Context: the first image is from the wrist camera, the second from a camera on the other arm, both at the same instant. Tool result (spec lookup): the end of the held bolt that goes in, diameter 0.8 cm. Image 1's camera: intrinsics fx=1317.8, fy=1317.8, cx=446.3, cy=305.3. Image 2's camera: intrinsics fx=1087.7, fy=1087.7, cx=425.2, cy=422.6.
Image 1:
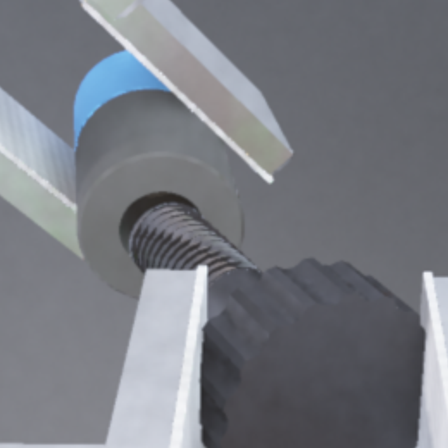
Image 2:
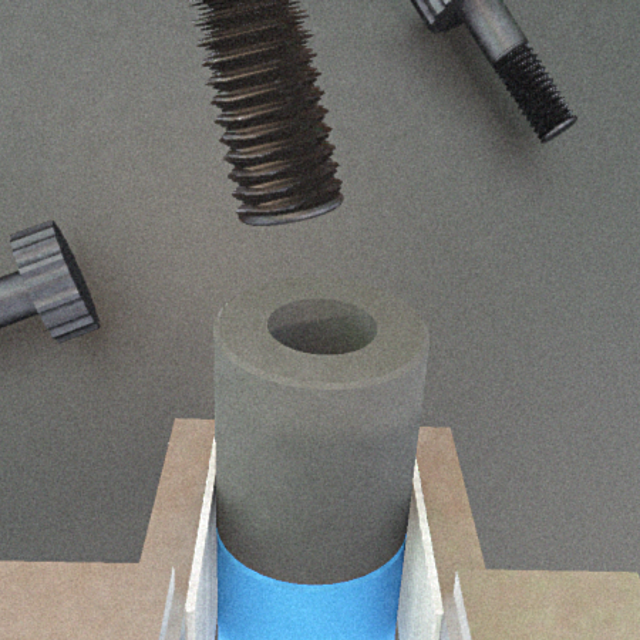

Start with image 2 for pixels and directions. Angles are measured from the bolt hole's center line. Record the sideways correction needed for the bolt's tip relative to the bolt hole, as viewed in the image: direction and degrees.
Left, 13.9°
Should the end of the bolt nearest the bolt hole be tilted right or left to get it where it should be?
left
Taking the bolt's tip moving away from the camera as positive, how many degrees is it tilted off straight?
-11.4°
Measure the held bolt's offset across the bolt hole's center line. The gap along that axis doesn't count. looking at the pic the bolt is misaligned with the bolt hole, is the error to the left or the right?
to the left
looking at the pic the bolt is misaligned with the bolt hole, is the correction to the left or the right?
to the right
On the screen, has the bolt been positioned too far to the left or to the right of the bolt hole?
It has been positioned too far to the left.
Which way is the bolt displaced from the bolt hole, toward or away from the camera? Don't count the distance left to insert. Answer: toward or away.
toward
